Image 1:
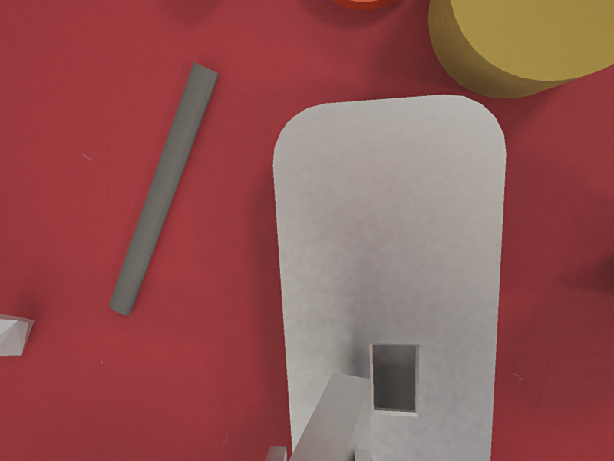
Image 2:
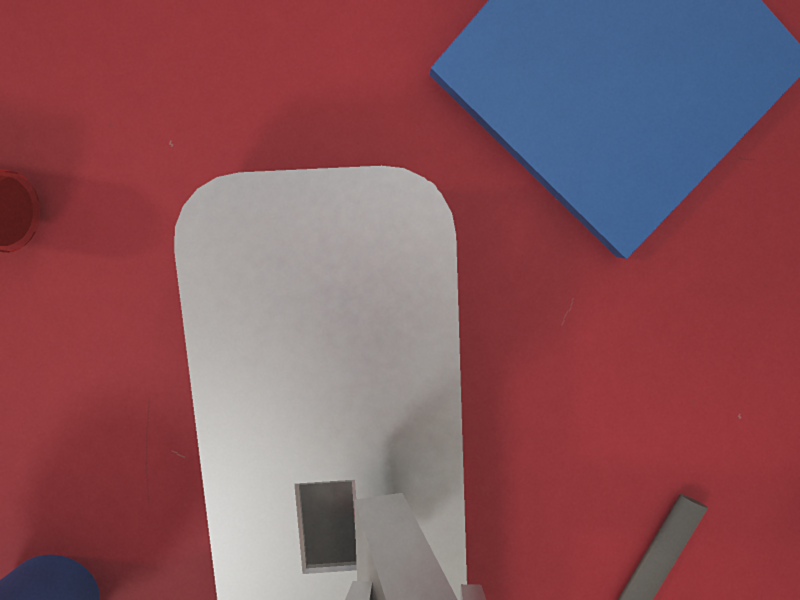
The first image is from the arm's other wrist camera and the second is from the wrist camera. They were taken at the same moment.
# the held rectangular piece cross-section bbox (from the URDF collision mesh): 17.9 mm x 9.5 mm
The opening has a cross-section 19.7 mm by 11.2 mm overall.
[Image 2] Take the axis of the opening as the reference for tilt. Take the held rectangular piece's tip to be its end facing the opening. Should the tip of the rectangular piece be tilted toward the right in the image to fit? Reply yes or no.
yes
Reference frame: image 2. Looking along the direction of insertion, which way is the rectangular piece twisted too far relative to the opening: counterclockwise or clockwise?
clockwise
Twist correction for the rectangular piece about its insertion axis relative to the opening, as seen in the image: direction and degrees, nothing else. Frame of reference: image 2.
counterclockwise 2°
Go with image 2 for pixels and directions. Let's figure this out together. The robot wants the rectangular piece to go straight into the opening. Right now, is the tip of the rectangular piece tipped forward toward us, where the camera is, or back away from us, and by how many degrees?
Back away from us, 4 degrees.
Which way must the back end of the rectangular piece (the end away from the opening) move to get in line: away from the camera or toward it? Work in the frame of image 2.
Away from the camera
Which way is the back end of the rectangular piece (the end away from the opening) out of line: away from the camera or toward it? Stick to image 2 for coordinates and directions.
Toward it
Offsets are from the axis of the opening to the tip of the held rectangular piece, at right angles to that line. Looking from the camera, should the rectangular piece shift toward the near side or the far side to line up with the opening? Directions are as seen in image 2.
Far side
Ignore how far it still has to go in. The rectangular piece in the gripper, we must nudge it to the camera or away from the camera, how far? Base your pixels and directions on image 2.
Away from the camera, 3.9 mm.
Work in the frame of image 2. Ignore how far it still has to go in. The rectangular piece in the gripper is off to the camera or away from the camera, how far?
To the camera, 3.9 mm.
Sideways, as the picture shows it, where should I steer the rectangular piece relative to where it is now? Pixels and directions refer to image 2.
Further left
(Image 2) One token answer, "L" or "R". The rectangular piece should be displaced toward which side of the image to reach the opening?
L
